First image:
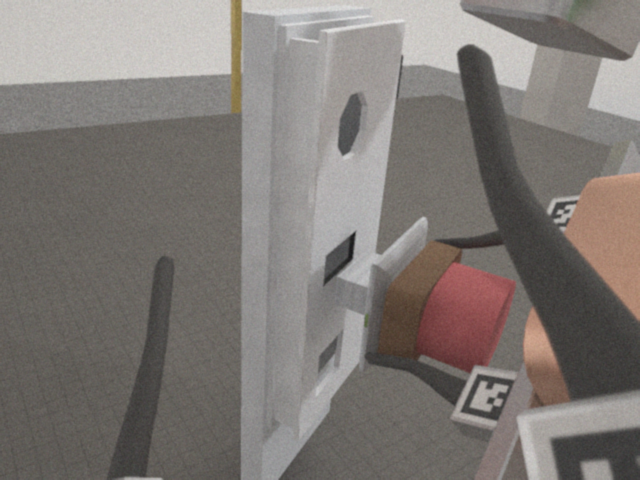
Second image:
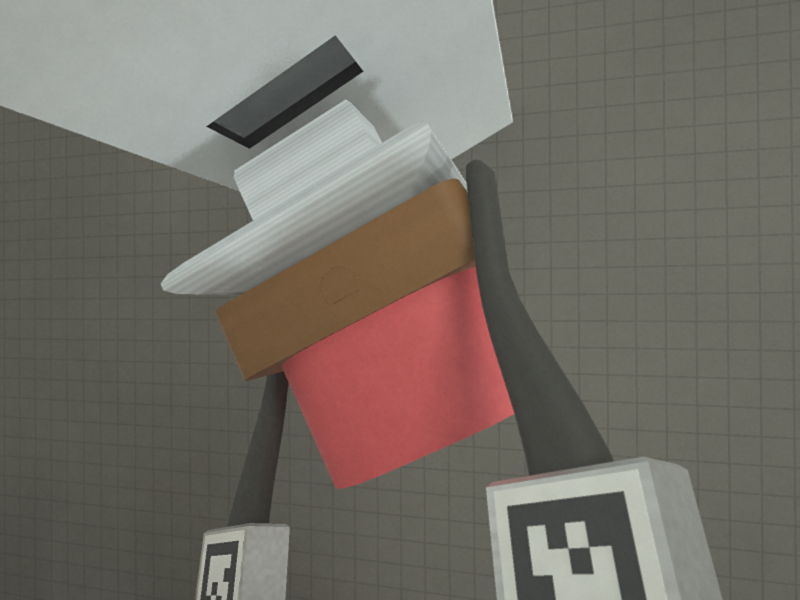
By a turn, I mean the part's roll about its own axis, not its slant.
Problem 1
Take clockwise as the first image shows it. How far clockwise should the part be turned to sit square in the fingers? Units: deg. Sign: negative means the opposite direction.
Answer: -27.0
